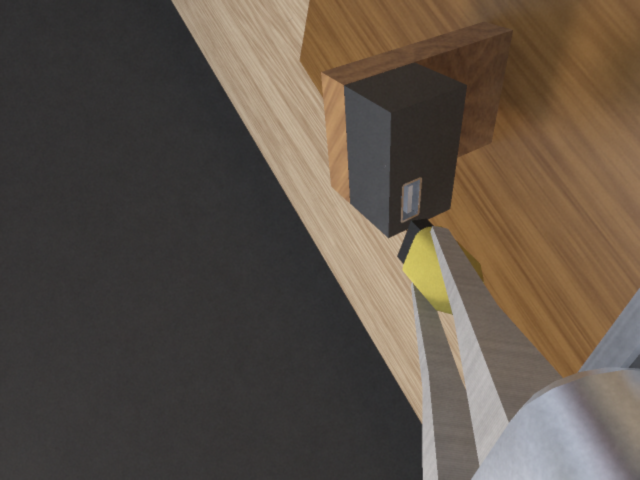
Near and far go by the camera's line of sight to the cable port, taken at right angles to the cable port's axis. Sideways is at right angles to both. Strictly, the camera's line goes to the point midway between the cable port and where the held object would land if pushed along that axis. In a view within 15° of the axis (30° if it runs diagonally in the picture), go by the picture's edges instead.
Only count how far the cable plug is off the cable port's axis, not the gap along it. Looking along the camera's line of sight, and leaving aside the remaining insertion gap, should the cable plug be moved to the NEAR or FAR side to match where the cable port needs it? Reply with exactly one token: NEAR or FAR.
FAR

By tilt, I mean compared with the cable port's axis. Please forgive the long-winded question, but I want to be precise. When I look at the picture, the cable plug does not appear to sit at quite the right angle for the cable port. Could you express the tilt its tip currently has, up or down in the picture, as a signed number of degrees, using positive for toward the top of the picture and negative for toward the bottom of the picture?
+5°

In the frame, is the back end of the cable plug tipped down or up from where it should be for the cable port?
down

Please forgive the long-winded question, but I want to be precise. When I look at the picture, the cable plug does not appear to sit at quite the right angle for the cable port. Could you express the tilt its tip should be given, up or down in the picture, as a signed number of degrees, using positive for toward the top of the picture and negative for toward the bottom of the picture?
-5°

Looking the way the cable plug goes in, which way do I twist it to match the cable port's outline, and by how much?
Counterclockwise, 17°

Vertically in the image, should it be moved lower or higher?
Higher

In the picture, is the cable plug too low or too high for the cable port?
It's too low in the picture.
